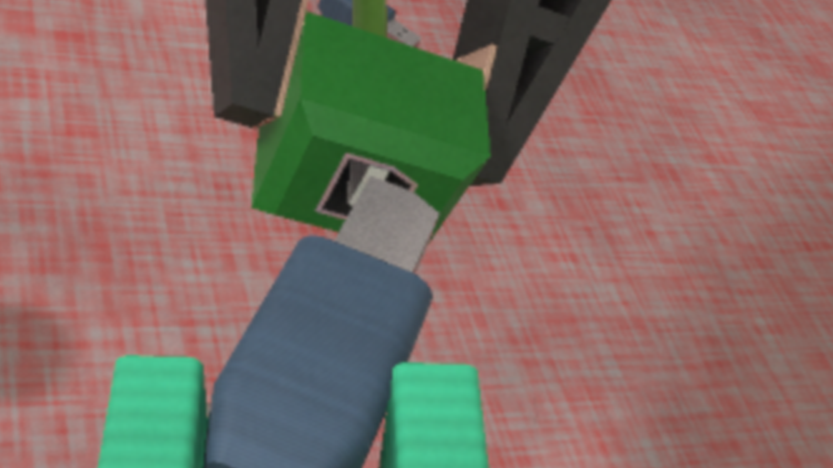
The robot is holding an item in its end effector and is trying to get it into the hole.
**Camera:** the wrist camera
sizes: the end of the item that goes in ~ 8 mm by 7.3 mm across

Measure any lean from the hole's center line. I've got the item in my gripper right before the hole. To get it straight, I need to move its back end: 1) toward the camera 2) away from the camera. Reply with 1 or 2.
2
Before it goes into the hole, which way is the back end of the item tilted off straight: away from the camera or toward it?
The back end is tilted 9.2° toward the camera.
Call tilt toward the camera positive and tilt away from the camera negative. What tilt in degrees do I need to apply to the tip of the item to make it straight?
+9.2°
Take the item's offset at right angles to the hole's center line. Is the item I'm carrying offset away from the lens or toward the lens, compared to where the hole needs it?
It's offset toward the lens.
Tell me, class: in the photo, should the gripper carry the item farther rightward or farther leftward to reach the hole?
It should carry it farther leftward.
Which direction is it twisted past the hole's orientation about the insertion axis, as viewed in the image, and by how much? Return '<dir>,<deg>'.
counterclockwise,11.0
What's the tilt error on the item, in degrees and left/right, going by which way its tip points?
18.4° right
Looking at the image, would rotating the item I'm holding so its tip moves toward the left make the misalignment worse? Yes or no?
No
